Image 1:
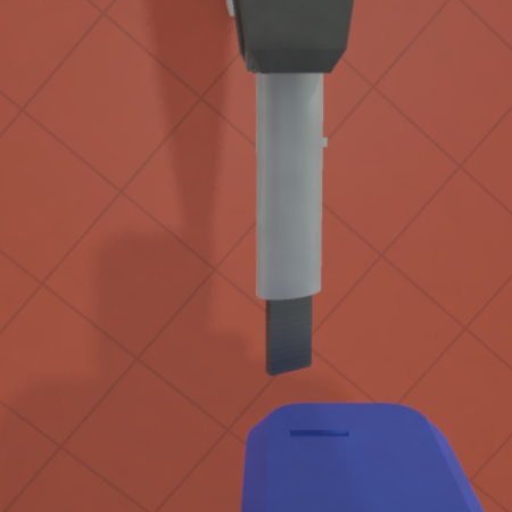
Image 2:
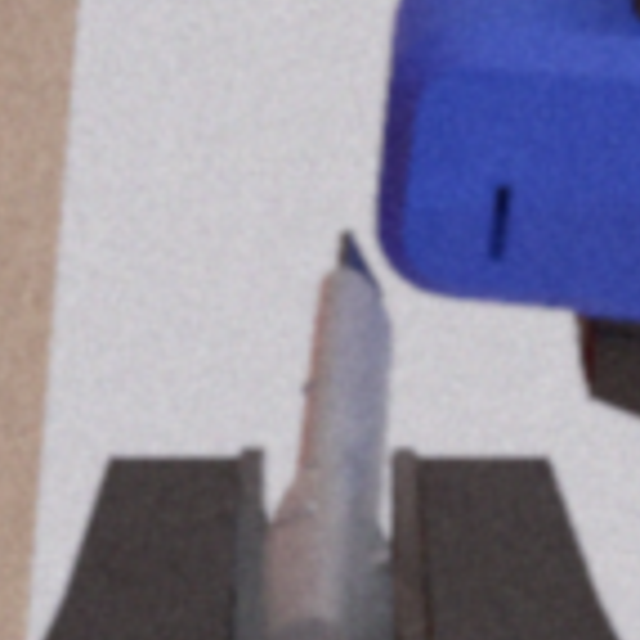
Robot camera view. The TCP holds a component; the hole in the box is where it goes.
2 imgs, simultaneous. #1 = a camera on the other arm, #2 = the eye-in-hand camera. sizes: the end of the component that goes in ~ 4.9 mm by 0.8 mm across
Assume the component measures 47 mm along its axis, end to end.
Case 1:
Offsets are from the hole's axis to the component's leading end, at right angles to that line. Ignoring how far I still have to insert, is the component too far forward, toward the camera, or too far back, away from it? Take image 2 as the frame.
It's too far back.
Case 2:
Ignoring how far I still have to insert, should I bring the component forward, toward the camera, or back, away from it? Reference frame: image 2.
I should bring it forward.
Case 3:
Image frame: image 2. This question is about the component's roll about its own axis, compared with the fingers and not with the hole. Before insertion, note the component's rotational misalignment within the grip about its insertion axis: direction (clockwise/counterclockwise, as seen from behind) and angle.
Counterclockwise, 26°
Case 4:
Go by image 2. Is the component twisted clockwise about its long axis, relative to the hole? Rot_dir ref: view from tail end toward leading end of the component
No
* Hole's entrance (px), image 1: [319, 433]
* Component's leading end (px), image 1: [289, 370]
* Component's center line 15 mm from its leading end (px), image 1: [289, 222]
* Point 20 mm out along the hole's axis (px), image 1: [321, 209]
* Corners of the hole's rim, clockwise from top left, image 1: [289, 430], [347, 430], [349, 436], [290, 436]
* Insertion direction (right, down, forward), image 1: [0.00, 0.99, 0.16]
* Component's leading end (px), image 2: [361, 261]
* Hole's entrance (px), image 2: [499, 223]
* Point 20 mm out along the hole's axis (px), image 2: [499, 367]
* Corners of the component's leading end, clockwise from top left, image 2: [338, 230], [350, 225], [384, 291], [372, 296]
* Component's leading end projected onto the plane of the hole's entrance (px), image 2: [363, 245]
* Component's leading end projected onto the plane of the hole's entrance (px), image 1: [288, 391]
